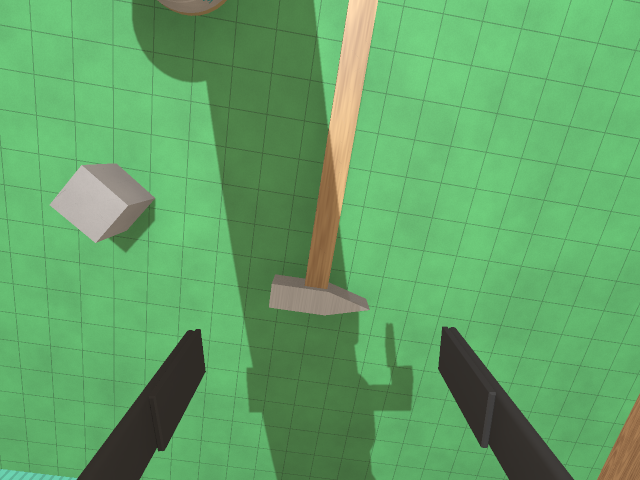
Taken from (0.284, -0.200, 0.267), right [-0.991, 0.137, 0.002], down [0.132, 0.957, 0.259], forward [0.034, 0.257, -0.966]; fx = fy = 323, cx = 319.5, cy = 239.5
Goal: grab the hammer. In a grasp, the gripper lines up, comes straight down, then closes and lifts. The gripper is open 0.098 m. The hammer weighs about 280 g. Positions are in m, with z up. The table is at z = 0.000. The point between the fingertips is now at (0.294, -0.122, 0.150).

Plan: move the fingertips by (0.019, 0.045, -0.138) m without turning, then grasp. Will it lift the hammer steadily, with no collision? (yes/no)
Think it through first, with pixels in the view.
Open fingertips: (249, 304) and (362, 303)
Their height above the table: 0.012 m
Way in: a finger hits the hammer at (364, 310).
Answer: no
